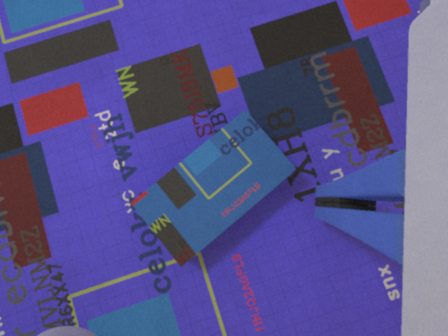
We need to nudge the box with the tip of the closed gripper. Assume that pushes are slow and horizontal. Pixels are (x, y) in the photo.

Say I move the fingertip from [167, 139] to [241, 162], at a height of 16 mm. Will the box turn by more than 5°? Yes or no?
Yes
